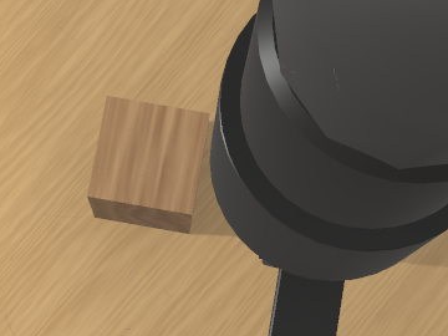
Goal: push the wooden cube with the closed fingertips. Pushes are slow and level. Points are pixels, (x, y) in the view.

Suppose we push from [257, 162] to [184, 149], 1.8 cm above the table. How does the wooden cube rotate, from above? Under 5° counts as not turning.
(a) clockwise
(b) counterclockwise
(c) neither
b
